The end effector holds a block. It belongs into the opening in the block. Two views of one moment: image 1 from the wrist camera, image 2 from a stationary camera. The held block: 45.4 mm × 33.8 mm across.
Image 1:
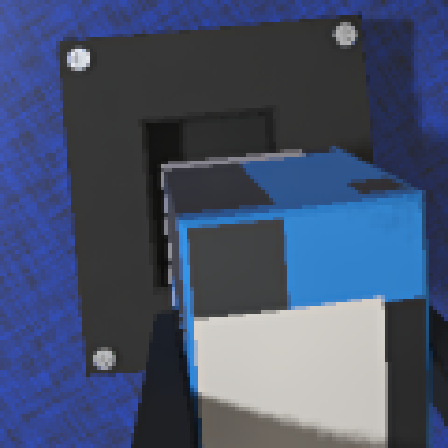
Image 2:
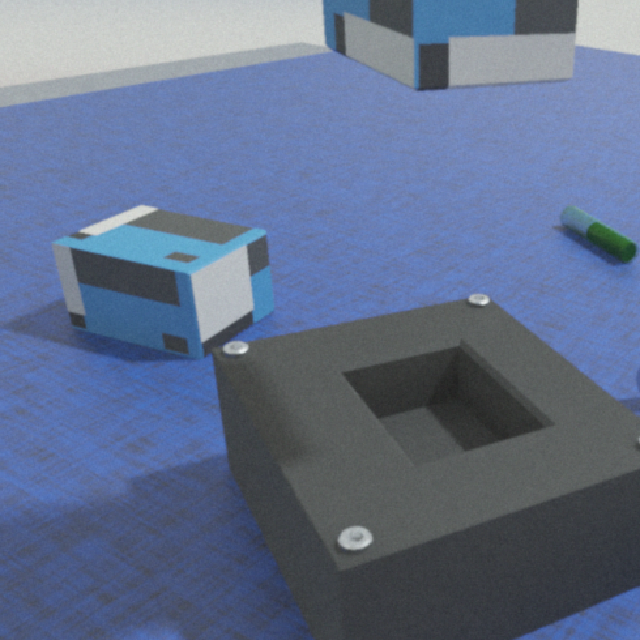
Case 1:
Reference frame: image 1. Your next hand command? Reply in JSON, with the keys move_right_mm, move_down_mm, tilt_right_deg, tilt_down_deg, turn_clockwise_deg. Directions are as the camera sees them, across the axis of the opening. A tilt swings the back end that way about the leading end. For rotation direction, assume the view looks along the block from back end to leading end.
{"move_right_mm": 0.0, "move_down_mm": -0.1, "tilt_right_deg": 0, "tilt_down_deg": 0, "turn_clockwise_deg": 0}

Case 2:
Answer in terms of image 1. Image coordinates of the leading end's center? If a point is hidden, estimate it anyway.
[256, 267]

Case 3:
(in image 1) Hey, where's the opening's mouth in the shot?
[216, 201]

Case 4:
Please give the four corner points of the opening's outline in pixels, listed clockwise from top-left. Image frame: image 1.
[146, 123], [273, 111], [285, 275], [159, 288]

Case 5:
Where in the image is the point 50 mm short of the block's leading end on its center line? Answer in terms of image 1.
[302, 346]

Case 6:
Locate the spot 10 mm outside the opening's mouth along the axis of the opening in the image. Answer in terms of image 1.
[220, 207]

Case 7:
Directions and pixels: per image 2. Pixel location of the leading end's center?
[442, 64]

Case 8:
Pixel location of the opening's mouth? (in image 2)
[440, 394]

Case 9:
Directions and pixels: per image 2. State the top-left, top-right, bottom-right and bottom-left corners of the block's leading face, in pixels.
[330, 49], [462, 44], [565, 81], [416, 91]

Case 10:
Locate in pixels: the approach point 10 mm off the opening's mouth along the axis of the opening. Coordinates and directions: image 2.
[440, 360]

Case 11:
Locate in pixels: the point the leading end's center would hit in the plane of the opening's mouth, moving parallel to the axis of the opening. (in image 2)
[439, 394]

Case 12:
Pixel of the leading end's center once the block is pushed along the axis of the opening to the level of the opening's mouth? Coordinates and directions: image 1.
[216, 201]
